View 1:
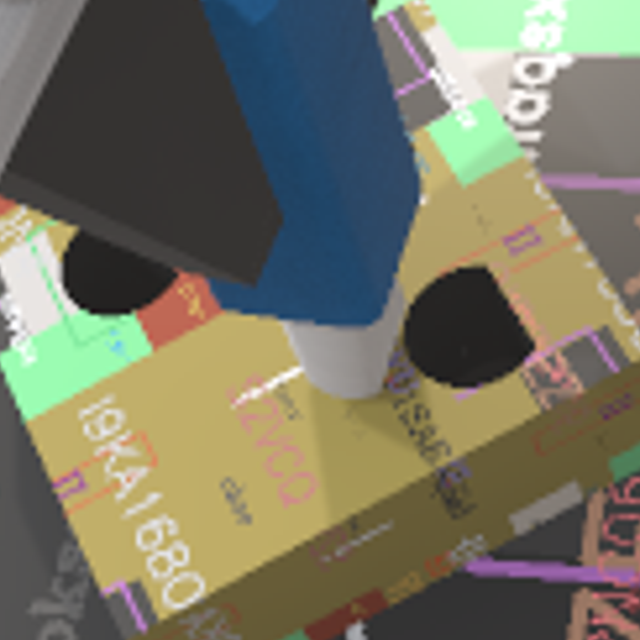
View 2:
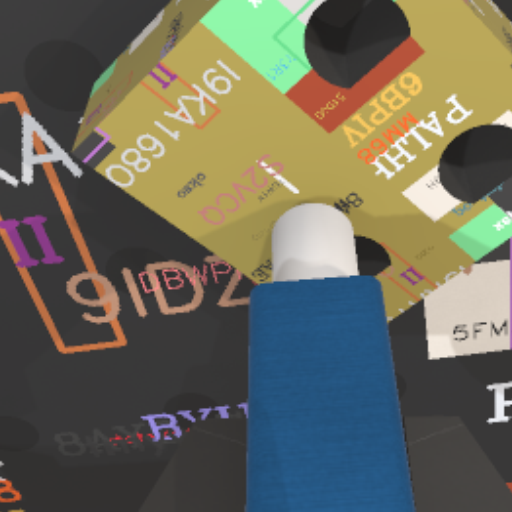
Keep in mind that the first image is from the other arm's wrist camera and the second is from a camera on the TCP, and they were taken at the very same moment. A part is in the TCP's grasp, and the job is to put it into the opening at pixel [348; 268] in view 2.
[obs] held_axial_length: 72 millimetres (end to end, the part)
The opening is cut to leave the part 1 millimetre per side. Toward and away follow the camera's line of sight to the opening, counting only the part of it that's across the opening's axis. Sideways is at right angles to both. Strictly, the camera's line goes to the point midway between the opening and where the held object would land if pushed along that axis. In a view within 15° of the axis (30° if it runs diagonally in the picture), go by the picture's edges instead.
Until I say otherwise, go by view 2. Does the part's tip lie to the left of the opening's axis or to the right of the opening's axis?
left
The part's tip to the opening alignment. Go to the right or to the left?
right
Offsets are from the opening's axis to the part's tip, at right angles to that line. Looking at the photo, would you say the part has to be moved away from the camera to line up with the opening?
Yes
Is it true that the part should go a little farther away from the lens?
Yes
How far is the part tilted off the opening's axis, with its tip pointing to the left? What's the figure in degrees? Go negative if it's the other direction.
0.7
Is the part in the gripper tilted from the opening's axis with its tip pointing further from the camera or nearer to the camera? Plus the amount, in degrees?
nearer, 1.2°
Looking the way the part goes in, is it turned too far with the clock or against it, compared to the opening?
With it
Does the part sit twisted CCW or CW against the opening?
It sits twisted 41.0° CW.
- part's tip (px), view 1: (360, 345)
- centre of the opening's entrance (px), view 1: (472, 325)
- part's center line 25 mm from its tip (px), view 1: (313, 225)
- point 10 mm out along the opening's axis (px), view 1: (456, 280)
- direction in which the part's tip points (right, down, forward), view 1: [0.03, 0.44, 0.90]
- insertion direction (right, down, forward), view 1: [0.05, 0.43, 0.90]
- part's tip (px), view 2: (312, 233)
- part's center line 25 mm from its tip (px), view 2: (319, 335)
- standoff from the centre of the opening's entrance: 3 mm
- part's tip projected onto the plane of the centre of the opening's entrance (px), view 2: (312, 223)
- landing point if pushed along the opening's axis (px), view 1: (365, 358)
